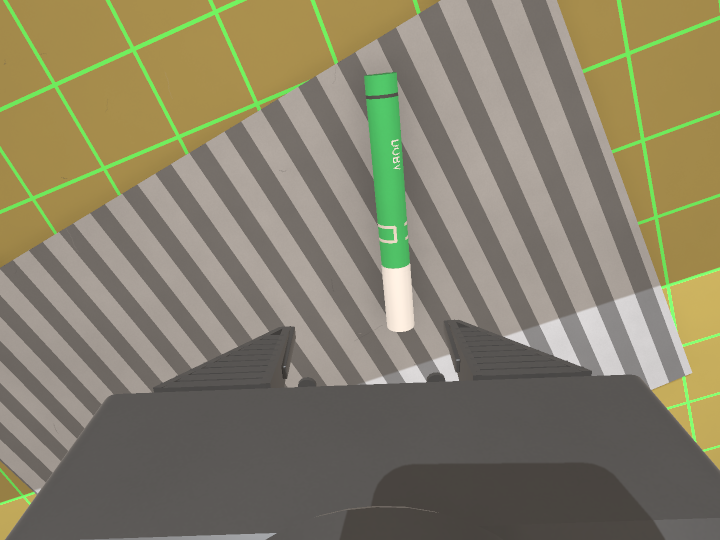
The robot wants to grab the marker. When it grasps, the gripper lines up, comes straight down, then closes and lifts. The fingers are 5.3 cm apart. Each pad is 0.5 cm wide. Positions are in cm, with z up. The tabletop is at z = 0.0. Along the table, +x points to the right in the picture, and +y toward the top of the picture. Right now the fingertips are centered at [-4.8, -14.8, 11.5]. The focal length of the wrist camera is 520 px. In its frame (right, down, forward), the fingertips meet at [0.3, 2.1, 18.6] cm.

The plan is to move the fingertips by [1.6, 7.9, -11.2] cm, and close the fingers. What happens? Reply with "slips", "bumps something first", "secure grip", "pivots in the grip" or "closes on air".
secure grip
